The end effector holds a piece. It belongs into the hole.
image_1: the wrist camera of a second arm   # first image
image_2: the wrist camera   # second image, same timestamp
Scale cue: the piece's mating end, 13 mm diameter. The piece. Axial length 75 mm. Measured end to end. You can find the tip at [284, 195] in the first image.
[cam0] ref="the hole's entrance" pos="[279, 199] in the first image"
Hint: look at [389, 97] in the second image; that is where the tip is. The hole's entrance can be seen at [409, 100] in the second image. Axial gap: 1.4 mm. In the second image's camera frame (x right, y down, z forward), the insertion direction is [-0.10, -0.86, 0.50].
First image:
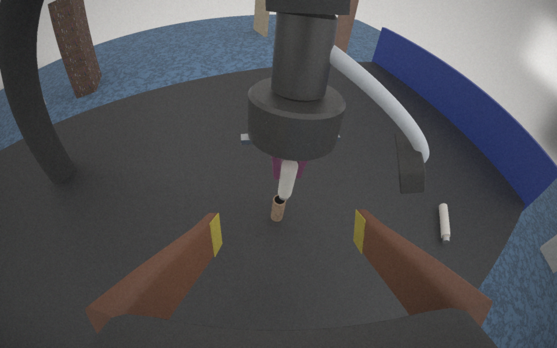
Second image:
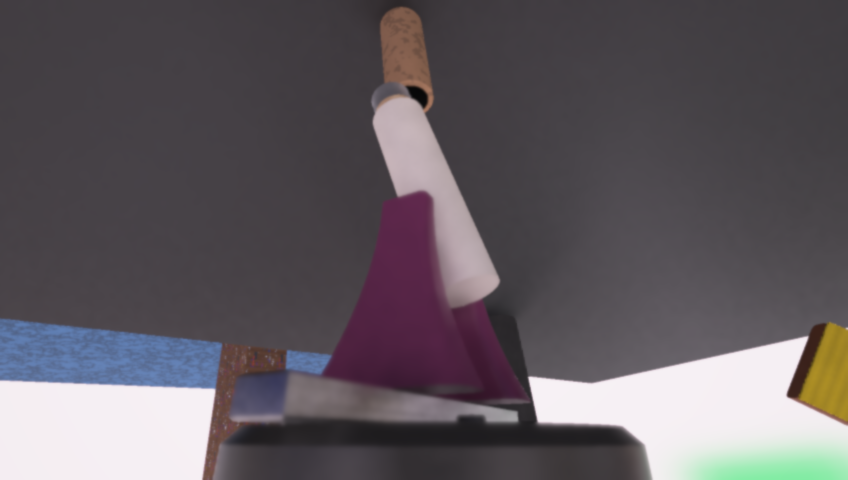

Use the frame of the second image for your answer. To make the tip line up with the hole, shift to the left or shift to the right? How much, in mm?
7 mm right

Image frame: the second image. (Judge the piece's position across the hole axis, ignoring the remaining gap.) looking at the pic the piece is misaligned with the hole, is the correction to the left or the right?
to the right
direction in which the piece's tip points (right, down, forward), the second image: [-0.30, -0.81, 0.51]
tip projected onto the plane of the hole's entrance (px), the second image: [389, 94]

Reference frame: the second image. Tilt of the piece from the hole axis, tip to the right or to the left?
left

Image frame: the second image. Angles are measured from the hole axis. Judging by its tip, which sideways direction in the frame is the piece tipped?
Left

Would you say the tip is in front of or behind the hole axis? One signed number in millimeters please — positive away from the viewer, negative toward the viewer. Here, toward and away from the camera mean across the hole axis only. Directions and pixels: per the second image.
-3
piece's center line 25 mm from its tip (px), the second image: [410, 149]
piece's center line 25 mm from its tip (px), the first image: [285, 187]
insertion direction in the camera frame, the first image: [-0.10, 0.64, 0.76]

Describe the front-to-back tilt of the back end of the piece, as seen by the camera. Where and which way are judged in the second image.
Leaning toward the camera

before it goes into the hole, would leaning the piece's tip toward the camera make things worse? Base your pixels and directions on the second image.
no
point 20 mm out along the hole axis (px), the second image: [415, 143]
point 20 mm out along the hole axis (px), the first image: [281, 190]
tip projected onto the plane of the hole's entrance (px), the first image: [283, 196]
